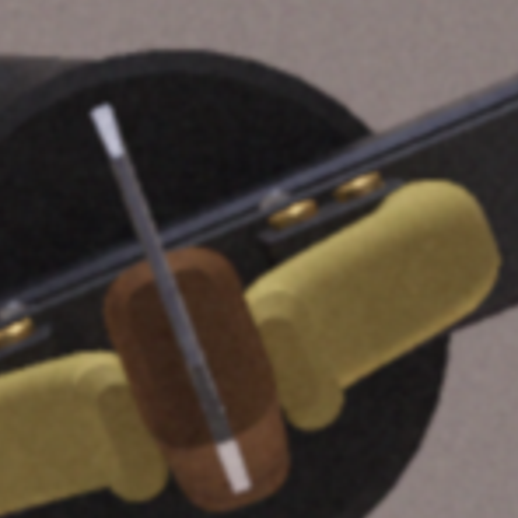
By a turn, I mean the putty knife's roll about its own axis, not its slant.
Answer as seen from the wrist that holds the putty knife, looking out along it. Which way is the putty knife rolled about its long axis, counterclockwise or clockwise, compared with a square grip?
counterclockwise
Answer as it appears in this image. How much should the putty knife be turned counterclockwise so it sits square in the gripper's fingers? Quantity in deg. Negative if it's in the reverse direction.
+3
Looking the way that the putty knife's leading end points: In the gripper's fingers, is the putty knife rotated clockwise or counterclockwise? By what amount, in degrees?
3° counterclockwise
